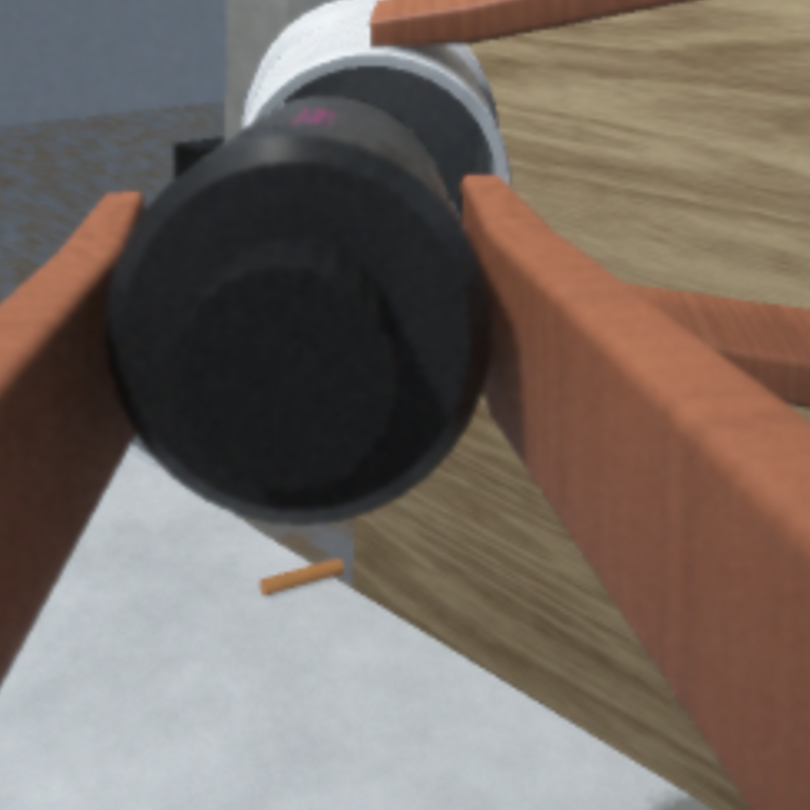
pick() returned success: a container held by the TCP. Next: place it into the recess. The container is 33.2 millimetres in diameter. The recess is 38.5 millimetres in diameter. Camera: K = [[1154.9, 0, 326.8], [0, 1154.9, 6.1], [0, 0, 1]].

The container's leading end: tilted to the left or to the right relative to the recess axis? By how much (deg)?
Right, 1 deg
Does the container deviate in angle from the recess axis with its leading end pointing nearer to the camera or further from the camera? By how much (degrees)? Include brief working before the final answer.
Leading end at [330, 206]
50 mm back along its center line: [311, 277]
If it were straight, that would be at [316, 369]
The difference has a component of 86.8 px nearer to the camera
At about 9.04 px/mm, that's 86.8 / 9.04 = 9.6 mm
Its rear end leans asin(9.6 / 50) = 11° that way, so its leading end points further from the camera
Answer: Further, 11 deg
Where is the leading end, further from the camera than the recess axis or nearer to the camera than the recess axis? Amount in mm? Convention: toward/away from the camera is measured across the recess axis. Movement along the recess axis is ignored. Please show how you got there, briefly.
Leading end at [330, 206], recess at [371, 188]
Gap along the axis ≈ 8.0 mm
Pushed straight in, it lands at [331, 188]
Its miss has a component of 1.7 px further from the camera
Scale that way ≈ 6.25 px/mm
Offset = 1.7 / 6.25 = 0.3 mm
Answer: Further, 0.3 mm
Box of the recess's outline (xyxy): [247, 66, 496, 305]
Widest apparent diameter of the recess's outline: 250 px
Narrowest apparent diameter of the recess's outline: 238 px
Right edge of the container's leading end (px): [429, 209]
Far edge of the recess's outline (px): [367, 305]
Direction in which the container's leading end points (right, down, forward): [0.04, 0.02, 1.00]
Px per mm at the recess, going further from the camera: 6.3
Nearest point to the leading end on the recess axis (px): [371, 205]
